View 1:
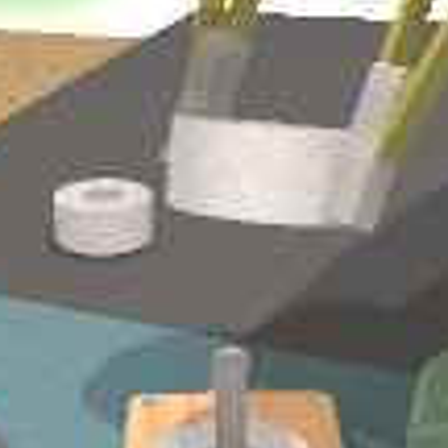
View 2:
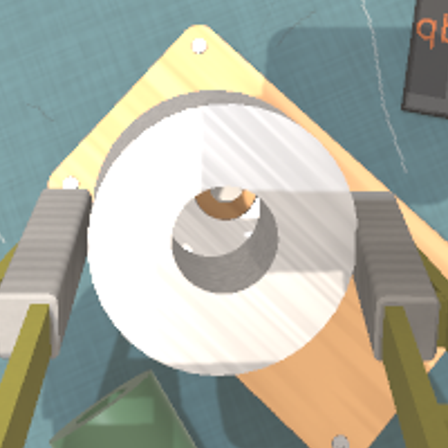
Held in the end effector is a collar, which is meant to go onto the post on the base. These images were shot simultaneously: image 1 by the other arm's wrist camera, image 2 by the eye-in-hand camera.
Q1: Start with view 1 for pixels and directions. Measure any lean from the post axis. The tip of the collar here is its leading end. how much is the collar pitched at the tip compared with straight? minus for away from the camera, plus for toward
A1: +14.3°
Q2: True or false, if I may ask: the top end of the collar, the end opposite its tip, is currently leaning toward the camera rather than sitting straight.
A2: False
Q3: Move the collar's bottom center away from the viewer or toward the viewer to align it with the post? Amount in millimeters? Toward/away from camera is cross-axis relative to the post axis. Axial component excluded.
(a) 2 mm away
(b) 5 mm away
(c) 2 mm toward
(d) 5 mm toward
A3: c
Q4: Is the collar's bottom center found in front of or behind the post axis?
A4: behind
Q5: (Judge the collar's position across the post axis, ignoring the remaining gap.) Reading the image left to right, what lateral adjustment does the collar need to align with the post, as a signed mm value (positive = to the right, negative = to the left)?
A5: -6 mm
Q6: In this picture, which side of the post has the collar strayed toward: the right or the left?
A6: It has strayed toward the right.
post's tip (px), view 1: [231, 354]
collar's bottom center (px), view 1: [258, 212]
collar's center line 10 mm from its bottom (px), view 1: [263, 164]
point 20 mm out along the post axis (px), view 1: [231, 272]
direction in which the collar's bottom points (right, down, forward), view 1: [-0.09, 0.97, 0.20]
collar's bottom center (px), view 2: [212, 209]
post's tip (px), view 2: [226, 181]
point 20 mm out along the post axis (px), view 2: [227, 177]
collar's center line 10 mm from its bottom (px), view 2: [219, 225]
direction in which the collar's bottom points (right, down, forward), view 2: [-0.12, -0.02, 0.99]
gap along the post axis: 33 mm
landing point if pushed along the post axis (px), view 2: [213, 209]
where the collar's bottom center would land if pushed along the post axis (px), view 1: [257, 350]
